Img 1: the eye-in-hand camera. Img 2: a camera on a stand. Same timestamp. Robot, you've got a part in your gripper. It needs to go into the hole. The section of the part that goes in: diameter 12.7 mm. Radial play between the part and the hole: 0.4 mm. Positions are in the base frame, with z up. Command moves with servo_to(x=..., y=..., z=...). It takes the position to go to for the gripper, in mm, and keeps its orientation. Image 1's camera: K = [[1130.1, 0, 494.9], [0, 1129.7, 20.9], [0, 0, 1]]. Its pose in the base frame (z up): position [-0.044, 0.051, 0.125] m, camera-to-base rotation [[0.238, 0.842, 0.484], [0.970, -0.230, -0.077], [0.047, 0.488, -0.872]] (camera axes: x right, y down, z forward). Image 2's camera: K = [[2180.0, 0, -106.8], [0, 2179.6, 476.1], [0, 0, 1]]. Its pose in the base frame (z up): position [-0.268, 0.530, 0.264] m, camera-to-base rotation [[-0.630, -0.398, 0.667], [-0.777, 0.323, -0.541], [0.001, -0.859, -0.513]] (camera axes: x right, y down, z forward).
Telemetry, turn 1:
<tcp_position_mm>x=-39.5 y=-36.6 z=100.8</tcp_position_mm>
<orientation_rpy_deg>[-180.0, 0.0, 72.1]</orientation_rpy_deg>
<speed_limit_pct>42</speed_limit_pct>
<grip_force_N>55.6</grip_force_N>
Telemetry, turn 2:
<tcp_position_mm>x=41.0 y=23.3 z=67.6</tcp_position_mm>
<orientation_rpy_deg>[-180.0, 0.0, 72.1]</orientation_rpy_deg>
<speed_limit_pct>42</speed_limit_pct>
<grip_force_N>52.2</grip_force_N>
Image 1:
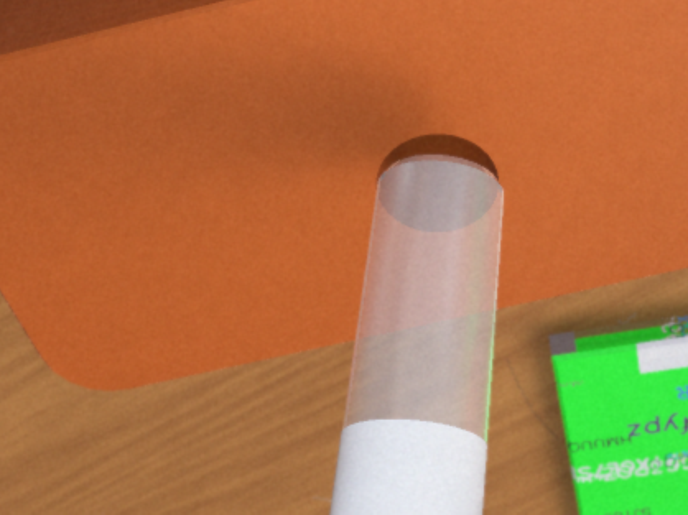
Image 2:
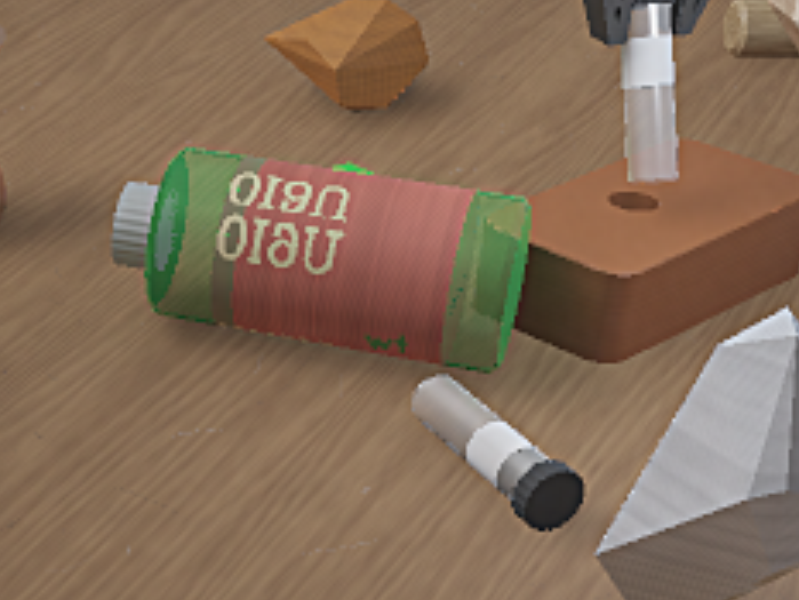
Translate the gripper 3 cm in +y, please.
servo_to(x=41.0, y=53.3, z=67.6)

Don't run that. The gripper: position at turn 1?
x=-39.5 y=-36.6 z=100.8

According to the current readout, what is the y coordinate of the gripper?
23.3
